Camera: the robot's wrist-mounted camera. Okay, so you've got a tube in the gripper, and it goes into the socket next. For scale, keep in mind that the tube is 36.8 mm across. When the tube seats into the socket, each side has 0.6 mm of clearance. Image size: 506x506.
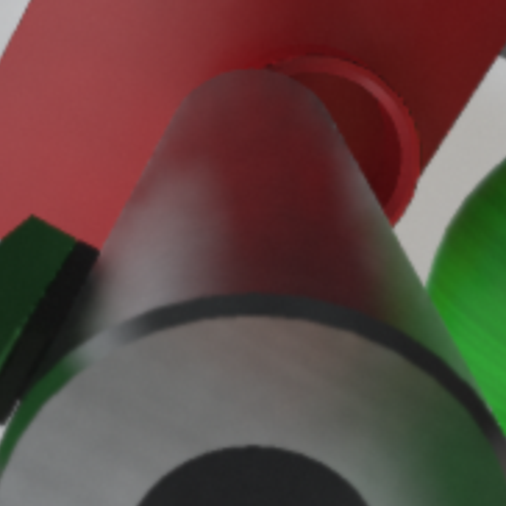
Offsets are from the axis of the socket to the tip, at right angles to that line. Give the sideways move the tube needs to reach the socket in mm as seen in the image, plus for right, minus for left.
+13.1 mm
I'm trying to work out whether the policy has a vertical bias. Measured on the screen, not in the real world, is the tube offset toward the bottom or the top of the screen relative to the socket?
Top
